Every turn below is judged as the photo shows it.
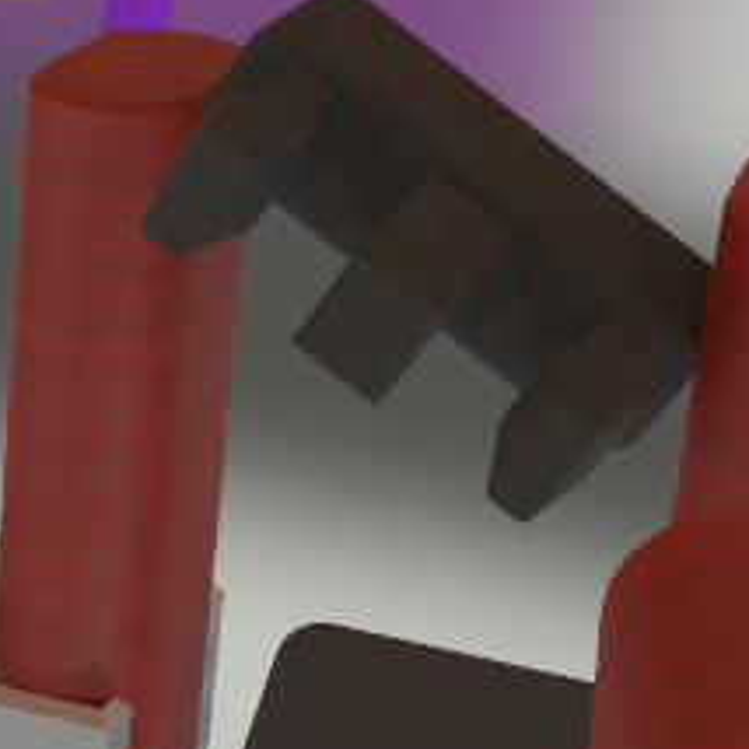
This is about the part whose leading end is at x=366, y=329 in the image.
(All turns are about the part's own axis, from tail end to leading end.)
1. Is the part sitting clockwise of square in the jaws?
yes
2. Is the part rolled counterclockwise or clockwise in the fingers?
clockwise
